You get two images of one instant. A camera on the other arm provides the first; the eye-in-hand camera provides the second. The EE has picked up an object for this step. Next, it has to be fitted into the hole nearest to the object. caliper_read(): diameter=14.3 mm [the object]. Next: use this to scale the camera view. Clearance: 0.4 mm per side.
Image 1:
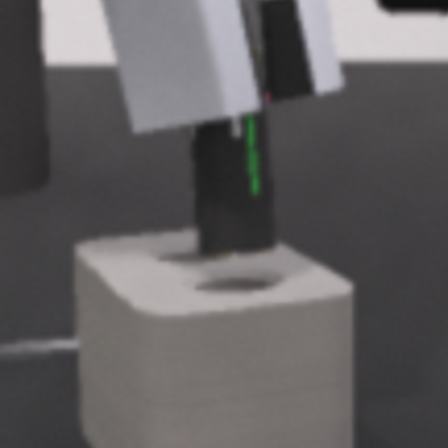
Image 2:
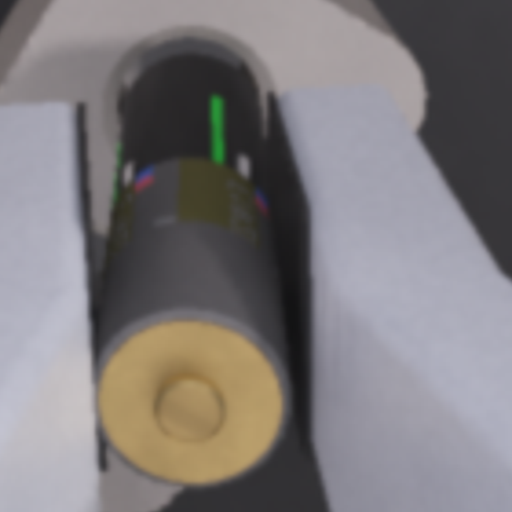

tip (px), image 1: (237, 251)
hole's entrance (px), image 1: (234, 279)
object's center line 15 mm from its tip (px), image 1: (232, 168)
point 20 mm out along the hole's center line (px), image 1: (231, 170)
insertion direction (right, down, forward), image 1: [0.05, 0.99, 0.12]
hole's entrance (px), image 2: (190, 111)
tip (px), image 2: (192, 118)
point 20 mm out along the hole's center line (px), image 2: (203, 176)
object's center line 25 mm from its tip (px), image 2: (191, 235)
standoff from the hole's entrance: 0.005 m
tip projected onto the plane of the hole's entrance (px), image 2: (189, 102)
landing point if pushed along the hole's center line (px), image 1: (238, 280)
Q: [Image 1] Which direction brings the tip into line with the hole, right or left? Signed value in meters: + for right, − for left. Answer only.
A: -0.001
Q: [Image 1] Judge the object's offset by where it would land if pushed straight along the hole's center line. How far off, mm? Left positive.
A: -1 mm
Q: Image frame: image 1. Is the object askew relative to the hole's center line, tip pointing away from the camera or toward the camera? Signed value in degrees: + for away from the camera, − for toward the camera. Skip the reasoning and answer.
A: -7
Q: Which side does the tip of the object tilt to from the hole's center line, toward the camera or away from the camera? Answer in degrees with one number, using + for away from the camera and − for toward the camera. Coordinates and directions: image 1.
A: -7
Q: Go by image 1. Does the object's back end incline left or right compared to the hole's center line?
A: left
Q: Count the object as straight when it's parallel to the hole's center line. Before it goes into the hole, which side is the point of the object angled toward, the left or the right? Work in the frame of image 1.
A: It's angled toward the right.
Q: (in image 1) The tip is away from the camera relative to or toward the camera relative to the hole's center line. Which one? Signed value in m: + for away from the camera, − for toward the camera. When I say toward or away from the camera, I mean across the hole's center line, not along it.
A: -0.001
